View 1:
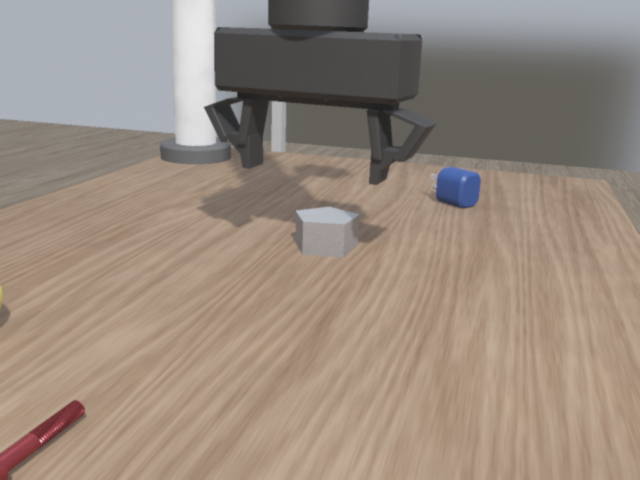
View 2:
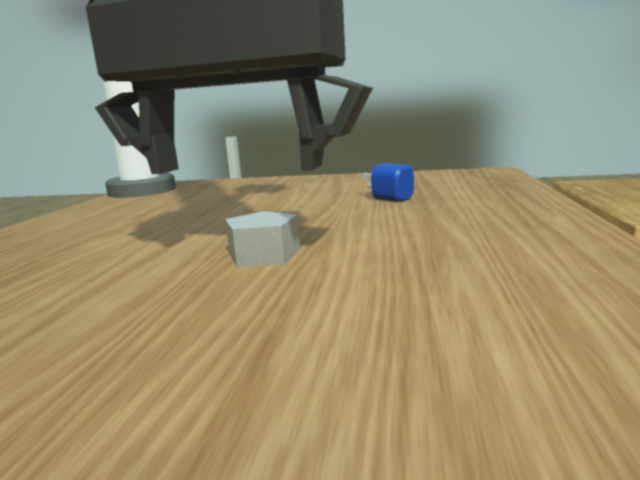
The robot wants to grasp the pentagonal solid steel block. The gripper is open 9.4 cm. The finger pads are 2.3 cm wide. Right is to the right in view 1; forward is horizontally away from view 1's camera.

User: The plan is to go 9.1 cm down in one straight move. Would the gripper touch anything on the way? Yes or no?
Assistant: Yes
